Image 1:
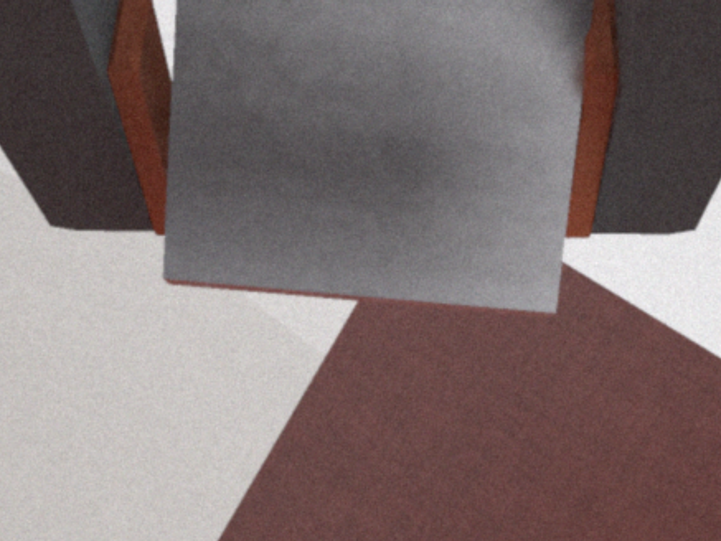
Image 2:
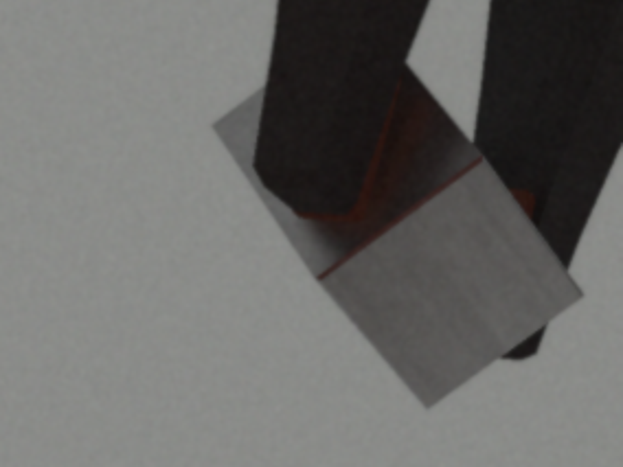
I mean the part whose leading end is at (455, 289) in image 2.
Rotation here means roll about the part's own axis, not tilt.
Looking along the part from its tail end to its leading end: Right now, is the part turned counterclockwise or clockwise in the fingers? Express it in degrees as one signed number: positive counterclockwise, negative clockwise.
7
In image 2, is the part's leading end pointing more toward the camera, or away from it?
Toward
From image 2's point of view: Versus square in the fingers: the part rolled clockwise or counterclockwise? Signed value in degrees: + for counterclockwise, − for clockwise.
-7
